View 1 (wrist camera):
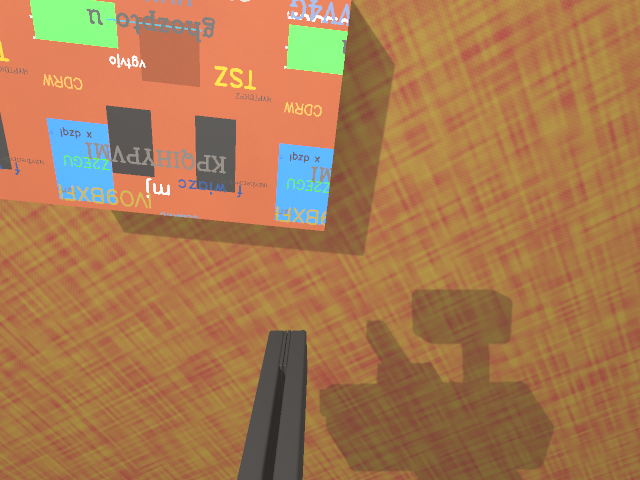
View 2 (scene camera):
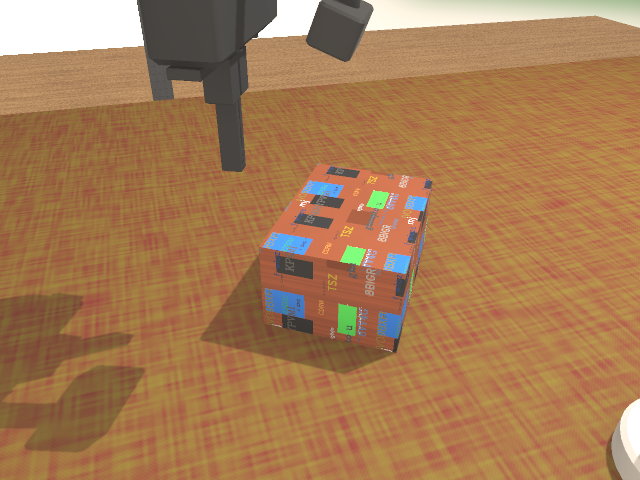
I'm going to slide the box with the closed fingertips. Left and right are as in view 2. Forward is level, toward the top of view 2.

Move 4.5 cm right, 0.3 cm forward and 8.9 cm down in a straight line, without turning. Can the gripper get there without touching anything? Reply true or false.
false
